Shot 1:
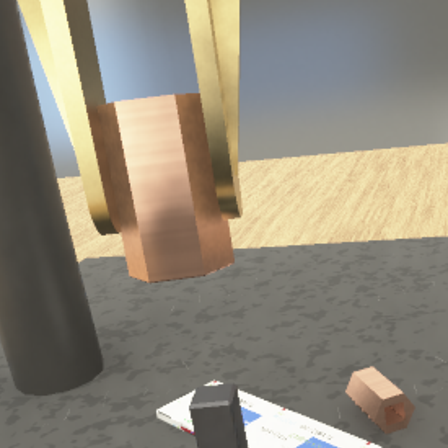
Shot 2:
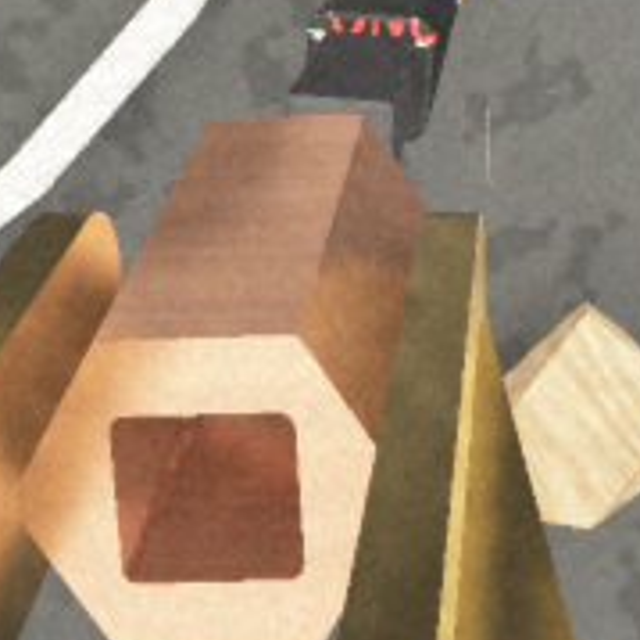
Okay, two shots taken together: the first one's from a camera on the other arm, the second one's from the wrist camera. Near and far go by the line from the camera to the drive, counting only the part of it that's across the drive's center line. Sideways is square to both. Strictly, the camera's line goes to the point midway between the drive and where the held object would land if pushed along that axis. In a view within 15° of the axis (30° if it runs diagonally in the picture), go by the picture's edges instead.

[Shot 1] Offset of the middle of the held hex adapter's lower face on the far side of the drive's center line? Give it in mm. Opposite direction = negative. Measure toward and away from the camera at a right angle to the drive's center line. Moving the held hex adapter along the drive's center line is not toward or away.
-1.6
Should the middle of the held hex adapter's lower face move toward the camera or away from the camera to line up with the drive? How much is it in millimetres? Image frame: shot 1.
1.6 mm away
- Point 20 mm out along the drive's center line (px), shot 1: [195, 309]
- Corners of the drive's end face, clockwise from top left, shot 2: [291, 104], [385, 112], [377, 203], [284, 196]
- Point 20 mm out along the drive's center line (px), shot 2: [304, 223]
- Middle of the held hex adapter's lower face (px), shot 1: [182, 270]
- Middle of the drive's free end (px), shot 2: [334, 154]
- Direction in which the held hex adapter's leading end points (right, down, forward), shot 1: [0.12, 0.95, 0.29]
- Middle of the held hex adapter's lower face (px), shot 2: [296, 239]
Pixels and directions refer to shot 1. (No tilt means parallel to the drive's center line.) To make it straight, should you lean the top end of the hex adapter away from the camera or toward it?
toward
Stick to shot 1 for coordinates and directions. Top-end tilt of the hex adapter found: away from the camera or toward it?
The top end is tilted 6° away from the camera.
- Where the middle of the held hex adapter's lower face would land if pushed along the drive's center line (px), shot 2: [341, 135]
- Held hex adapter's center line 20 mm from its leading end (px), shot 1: [164, 170]
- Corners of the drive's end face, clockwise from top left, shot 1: [198, 386], [233, 383], [227, 400], [191, 404]
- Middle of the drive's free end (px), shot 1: [212, 393]
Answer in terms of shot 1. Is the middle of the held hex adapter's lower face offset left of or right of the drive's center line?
Left
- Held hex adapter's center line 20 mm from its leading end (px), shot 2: [249, 378]
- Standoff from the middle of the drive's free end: 29.3 mm
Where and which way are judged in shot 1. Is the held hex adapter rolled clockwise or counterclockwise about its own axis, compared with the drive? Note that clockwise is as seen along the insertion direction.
Counterclockwise
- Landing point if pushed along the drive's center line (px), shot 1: [209, 397]
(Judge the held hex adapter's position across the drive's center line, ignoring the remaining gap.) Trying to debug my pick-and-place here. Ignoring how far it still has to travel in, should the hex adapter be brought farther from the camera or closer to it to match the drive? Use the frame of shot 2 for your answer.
Farther
